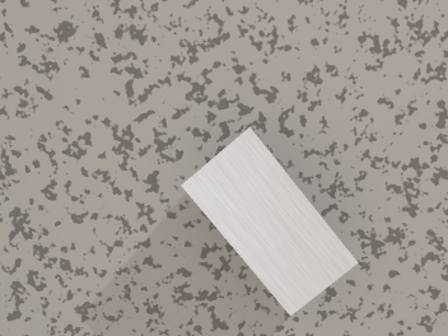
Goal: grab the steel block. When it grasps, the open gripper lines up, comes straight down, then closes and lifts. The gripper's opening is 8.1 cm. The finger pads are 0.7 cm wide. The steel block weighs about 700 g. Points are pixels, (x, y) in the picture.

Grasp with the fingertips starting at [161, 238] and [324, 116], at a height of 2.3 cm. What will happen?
It's held firmly, and lifts cleanly.
